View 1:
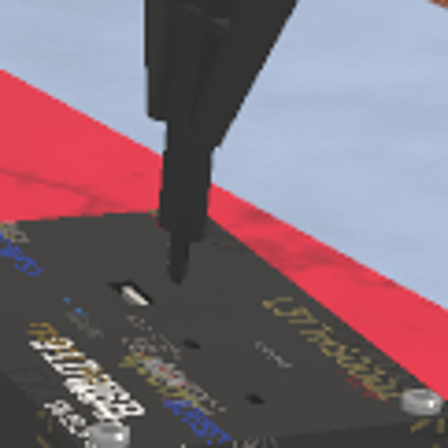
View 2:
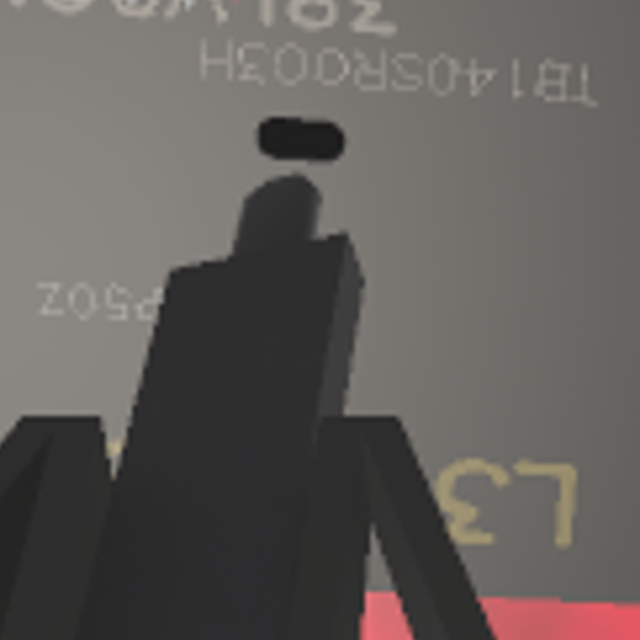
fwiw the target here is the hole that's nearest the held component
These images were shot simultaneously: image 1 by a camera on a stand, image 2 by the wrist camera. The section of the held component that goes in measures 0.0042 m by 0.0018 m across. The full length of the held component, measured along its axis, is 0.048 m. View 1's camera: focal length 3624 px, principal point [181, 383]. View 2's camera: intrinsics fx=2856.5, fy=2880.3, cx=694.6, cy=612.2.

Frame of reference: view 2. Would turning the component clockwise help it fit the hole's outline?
Yes.
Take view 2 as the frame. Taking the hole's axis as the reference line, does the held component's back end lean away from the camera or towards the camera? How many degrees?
Away, 2°
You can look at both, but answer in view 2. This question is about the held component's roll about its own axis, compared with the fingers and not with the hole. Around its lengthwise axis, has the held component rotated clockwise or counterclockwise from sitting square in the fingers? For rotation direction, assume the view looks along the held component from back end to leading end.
Counterclockwise
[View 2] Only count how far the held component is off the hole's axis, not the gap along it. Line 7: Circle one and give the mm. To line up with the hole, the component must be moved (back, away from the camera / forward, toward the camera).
Back, away from the camera, 3 mm
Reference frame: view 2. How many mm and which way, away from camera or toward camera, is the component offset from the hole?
3 mm toward the camera.
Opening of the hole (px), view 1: [190, 343]
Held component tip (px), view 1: [175, 282]
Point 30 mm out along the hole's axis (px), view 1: [199, 178]
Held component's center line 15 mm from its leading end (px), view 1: [183, 199]
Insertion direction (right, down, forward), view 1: [-0.05, 0.93, 0.36]
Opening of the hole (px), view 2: [300, 139]
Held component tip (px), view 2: [286, 183]
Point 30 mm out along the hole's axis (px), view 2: [258, 432]
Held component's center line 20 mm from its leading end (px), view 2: [241, 399]
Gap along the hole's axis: 12 mm
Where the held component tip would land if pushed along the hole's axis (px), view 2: [301, 84]
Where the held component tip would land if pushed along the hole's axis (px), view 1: [172, 345]
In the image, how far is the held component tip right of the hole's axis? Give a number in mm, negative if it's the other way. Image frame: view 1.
-3
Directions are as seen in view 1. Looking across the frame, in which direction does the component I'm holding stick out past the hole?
To the left.
